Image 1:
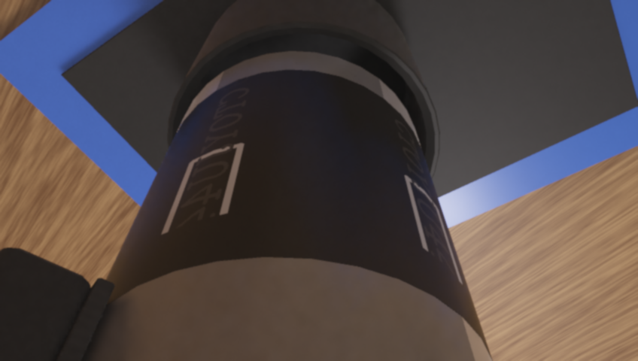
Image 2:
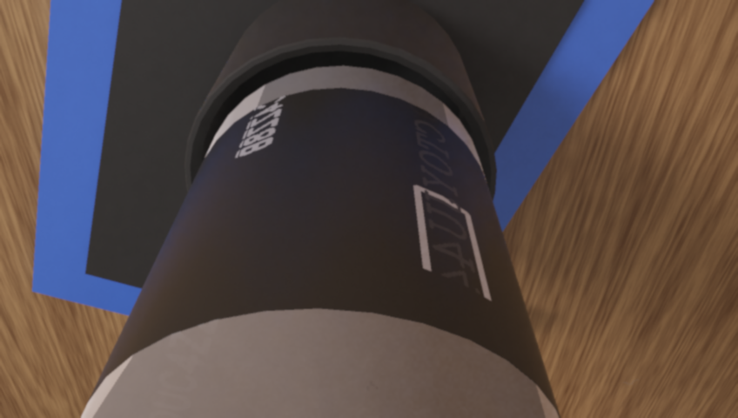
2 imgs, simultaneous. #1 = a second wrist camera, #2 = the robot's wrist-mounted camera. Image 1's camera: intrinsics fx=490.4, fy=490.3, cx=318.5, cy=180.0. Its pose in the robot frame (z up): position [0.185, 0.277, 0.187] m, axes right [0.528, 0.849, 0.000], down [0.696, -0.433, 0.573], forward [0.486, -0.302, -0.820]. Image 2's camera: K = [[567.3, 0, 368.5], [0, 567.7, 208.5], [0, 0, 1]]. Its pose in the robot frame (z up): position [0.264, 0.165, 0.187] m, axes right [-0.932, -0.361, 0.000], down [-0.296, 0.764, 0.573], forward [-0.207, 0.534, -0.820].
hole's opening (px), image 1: (304, 157)
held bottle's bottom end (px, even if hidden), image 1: (298, 162)
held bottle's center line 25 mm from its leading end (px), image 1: (295, 222)
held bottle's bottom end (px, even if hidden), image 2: (344, 193)
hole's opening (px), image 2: (341, 191)
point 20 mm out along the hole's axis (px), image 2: (337, 243)
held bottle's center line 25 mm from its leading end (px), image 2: (340, 263)
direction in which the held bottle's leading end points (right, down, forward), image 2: [0.00, -0.57, 0.82]
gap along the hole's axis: 3 mm
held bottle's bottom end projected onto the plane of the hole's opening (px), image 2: (345, 187)
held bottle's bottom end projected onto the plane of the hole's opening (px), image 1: (299, 157)
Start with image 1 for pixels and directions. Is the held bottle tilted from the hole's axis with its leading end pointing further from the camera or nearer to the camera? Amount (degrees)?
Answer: 0.0°
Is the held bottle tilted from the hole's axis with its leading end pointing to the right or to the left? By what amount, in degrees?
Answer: left, 0.1°
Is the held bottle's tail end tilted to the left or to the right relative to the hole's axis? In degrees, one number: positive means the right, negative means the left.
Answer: 0.1
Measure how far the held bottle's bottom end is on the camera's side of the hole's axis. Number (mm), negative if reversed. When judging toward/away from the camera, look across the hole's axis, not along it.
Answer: 0
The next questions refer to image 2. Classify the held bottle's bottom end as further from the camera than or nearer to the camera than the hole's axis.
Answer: nearer
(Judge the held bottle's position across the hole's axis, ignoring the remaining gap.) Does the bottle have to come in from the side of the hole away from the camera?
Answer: No
